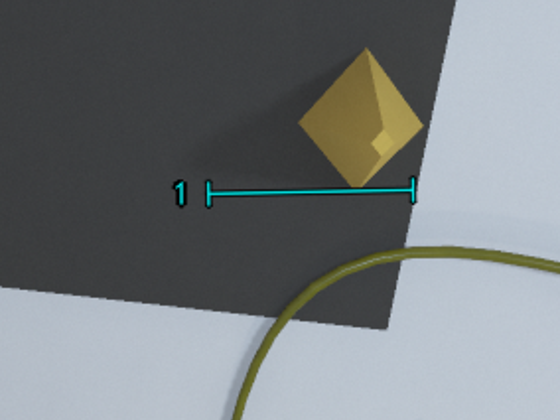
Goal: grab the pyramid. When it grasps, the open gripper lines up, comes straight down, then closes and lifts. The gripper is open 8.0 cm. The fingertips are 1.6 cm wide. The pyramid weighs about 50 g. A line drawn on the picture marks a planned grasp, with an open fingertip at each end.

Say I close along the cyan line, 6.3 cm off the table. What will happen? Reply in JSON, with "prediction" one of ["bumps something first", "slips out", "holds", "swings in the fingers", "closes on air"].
{"prediction": "closes on air"}
